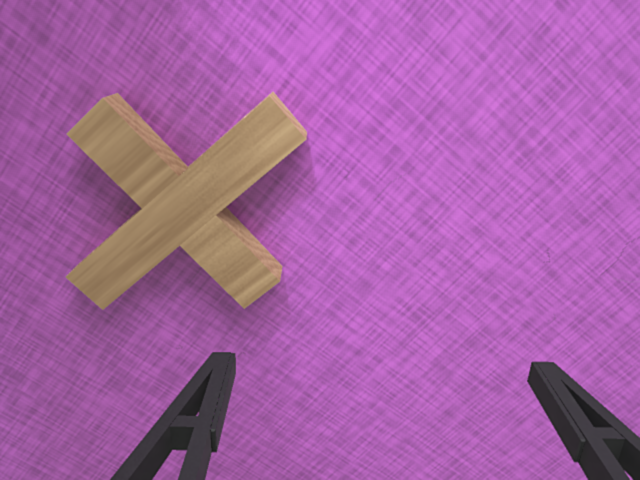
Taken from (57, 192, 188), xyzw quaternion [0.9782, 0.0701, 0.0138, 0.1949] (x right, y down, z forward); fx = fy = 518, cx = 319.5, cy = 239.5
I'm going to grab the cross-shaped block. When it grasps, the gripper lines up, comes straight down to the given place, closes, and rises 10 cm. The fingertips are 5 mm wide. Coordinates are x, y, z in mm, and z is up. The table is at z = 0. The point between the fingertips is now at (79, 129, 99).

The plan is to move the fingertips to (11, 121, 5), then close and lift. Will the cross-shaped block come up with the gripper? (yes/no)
yes

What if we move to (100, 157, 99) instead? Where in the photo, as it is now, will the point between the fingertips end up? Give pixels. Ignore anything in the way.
(519, 259)

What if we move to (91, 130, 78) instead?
(421, 319)

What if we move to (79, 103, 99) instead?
(361, 462)

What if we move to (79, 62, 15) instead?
(328, 375)
